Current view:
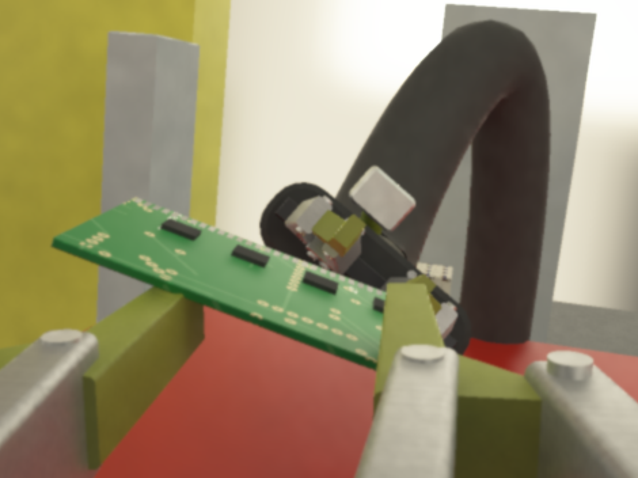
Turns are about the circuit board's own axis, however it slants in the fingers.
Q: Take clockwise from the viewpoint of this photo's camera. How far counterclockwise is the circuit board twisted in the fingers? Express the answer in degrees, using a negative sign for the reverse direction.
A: -20
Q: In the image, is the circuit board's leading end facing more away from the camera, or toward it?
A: Away
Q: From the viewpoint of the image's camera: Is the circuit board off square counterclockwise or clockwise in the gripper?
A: Clockwise
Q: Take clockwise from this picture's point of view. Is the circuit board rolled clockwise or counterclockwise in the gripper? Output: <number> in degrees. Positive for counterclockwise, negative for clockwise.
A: -20
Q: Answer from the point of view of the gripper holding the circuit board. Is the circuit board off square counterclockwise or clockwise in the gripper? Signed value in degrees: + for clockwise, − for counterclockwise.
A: 20
